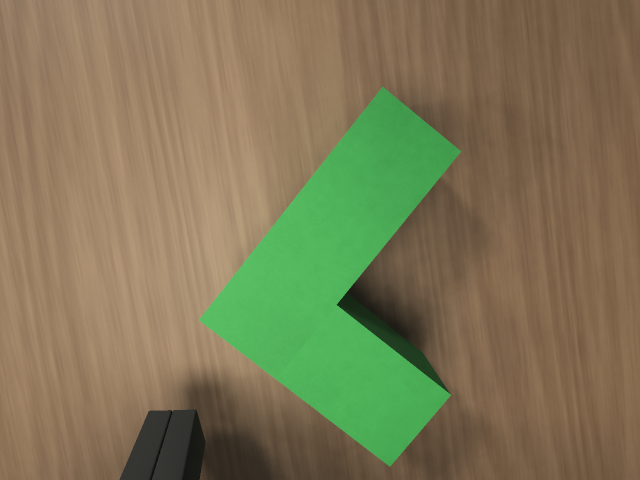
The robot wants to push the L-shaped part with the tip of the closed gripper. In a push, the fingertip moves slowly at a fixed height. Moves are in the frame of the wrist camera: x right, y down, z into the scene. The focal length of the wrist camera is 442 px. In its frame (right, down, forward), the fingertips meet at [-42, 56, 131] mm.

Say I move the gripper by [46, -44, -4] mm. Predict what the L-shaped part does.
It slides along with almost no turn.

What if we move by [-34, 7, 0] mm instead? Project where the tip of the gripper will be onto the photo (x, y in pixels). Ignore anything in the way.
[63, 452]

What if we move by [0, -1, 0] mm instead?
[177, 422]

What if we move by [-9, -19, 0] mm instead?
[148, 364]
